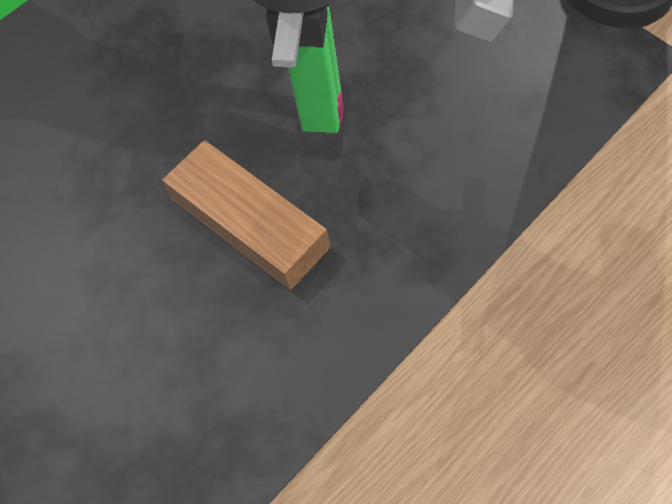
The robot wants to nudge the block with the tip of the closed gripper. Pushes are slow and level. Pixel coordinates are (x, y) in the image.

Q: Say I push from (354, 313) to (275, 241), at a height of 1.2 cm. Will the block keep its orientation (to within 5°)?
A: Yes.
